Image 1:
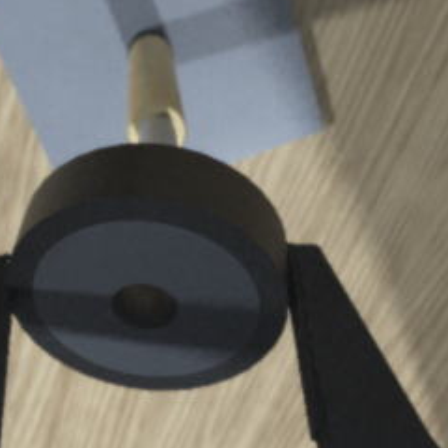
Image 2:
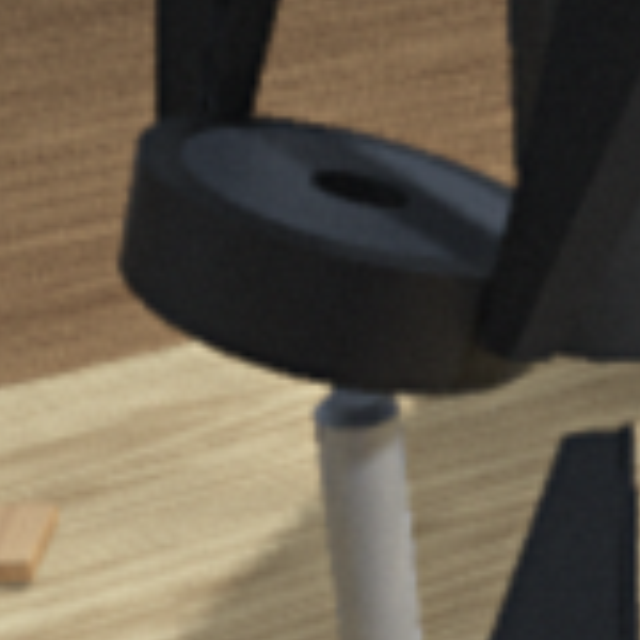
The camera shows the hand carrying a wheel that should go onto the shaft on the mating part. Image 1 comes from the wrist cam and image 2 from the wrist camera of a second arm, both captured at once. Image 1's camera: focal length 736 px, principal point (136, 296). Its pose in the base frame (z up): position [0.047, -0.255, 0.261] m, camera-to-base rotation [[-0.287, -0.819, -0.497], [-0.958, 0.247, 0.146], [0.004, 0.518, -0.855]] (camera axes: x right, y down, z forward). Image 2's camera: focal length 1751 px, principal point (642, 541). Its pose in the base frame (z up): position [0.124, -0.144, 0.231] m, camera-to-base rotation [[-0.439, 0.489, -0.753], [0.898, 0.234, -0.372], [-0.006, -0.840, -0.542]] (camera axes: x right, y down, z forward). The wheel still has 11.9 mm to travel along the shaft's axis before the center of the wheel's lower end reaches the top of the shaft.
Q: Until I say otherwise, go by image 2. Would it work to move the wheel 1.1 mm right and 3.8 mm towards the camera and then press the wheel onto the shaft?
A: No. That move goes the wrong way. Swing the wheel's back end 17° left and 4° towards the camera, pivoting on its leading end. Shift the wheel 1.1 mm right and 3.8 mm away from the camera. Then slide it straight on.
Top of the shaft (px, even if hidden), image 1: (165, 234)
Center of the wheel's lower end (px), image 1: (153, 249)
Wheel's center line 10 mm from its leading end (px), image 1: (146, 294)
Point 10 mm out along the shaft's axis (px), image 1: (167, 261)
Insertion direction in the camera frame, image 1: [0.00, -0.52, 0.86]
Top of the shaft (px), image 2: (354, 394)
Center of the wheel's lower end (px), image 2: (333, 308)
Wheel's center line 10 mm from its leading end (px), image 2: (354, 213)
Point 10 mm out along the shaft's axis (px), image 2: (345, 308)
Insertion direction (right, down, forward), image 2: [0.01, 0.84, 0.54]
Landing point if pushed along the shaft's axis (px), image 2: (345, 412)
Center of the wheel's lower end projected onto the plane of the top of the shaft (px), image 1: (152, 217)

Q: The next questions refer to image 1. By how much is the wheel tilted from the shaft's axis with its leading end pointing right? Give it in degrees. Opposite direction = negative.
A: 9

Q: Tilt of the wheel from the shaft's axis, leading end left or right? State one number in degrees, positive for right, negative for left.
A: 9

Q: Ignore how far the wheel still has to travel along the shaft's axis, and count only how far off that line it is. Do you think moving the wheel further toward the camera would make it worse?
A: Yes

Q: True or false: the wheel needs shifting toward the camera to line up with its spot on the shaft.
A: False
